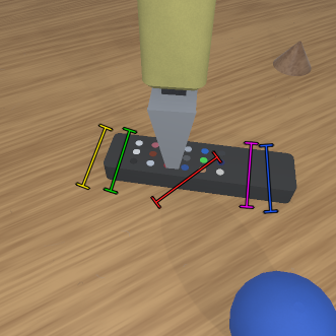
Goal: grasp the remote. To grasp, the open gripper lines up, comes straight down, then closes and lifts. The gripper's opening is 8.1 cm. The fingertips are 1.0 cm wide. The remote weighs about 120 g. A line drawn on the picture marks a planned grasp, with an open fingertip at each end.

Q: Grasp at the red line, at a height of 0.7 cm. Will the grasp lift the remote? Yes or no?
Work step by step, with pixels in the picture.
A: Open fingertips: (155, 202) and (217, 157)
Way in: a finger hits the remote at (222, 151).
Answer: No
